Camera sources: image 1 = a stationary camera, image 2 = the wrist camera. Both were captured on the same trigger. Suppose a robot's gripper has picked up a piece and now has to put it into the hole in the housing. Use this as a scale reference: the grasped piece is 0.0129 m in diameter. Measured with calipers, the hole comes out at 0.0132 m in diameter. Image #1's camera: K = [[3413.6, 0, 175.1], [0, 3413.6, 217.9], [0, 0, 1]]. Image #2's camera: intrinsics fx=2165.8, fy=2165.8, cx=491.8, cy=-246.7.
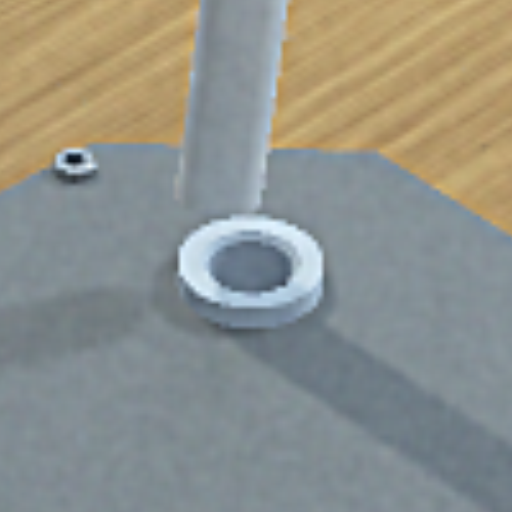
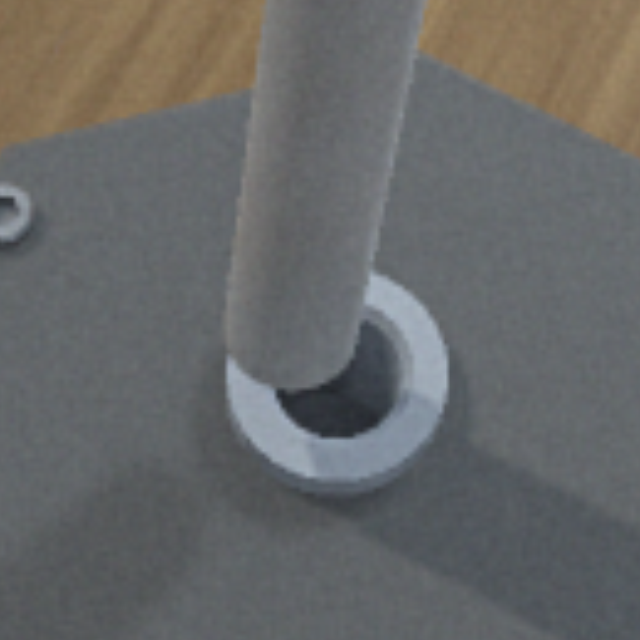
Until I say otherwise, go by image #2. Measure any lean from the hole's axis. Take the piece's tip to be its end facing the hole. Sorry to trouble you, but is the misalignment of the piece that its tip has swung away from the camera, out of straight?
No

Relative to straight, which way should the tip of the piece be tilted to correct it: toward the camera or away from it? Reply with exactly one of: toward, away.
away

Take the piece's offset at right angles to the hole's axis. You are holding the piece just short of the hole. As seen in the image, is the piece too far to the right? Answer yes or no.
No

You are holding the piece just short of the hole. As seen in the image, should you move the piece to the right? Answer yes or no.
Yes

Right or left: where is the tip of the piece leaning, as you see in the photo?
left

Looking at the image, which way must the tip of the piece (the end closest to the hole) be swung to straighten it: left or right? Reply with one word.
right

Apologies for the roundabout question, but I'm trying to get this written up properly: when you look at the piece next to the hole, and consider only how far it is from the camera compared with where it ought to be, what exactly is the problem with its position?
It's too close to the camera

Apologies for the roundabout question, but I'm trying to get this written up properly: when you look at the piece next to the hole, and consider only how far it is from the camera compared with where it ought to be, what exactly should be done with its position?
Move it farther from the camera

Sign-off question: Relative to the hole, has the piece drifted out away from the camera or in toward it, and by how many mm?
In toward the camera, 1.2 mm
